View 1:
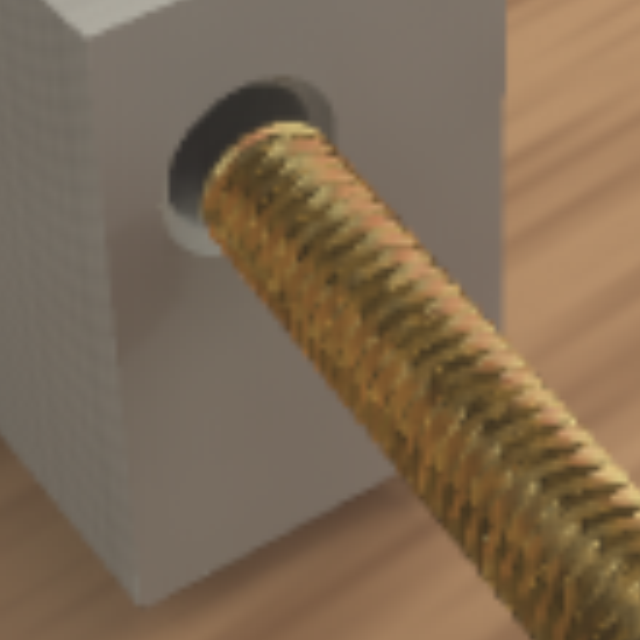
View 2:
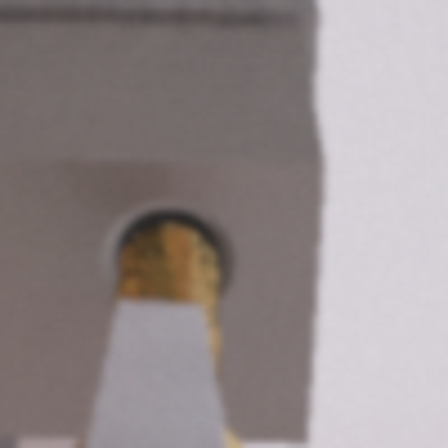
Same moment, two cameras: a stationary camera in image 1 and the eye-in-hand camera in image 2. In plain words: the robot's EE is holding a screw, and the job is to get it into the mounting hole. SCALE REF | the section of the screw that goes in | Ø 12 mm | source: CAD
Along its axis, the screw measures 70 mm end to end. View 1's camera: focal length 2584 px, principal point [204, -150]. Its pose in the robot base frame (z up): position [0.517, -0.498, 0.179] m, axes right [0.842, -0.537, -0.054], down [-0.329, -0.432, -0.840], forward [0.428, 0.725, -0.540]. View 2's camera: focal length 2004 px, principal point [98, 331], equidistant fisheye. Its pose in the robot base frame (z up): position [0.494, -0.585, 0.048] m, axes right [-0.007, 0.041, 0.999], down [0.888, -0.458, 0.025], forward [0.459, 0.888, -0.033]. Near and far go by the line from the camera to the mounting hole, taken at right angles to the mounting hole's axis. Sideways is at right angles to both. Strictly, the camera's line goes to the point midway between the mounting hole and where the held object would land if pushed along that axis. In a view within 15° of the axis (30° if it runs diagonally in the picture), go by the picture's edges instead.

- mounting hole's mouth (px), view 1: [249, 167]
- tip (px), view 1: [264, 181]
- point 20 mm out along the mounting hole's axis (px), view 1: [400, 310]
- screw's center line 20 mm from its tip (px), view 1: [395, 338]
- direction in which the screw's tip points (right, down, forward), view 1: [-0.45, -0.46, 0.76]
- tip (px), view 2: [167, 270]
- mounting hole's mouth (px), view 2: [168, 262]
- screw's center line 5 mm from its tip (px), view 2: [166, 284]
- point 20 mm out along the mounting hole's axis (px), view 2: [166, 338]
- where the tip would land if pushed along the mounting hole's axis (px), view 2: [167, 262]
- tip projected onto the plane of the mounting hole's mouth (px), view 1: [249, 167]

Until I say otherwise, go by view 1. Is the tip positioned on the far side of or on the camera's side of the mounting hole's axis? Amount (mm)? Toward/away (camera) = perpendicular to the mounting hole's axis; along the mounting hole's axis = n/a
0.1 mm to the far side

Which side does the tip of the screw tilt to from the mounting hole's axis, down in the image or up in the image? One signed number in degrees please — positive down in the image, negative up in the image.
-5

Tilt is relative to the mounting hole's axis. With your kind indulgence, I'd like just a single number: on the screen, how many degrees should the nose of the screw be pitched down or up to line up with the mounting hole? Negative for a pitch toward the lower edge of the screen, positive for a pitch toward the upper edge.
-5°

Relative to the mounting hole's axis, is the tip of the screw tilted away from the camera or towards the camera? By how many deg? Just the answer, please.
3° away

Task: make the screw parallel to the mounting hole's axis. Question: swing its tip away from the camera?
no

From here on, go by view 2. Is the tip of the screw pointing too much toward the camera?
No

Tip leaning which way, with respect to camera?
Away from the camera.
